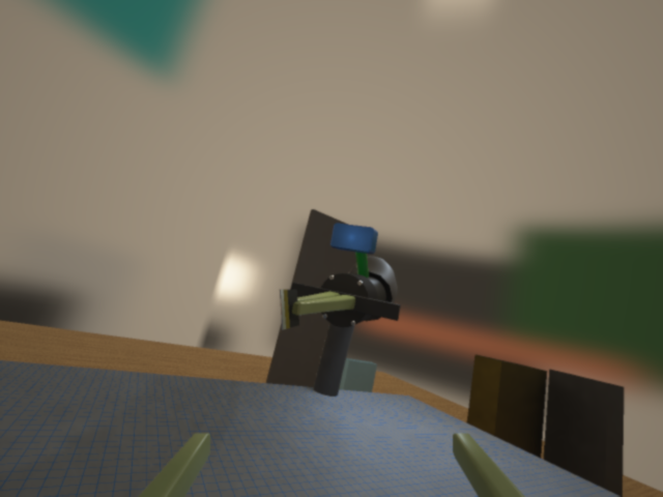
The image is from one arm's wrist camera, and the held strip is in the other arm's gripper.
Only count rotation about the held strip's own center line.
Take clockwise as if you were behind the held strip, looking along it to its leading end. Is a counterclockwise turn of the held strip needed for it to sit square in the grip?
yes
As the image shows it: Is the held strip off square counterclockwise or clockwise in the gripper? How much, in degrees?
17° counterclockwise
